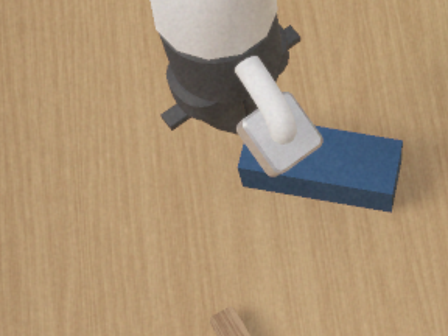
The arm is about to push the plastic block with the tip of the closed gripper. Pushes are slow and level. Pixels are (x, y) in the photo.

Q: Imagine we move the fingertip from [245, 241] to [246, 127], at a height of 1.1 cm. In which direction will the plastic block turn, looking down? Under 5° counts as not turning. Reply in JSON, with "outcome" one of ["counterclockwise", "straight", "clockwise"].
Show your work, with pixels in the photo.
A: In the photo, it goes mostly up.
The center of mass is at [321, 163].
The push's line passes left of the center of mass.
Pushing up, left of the center of mass, turns it clockwise.
Answer: {"outcome": "clockwise"}
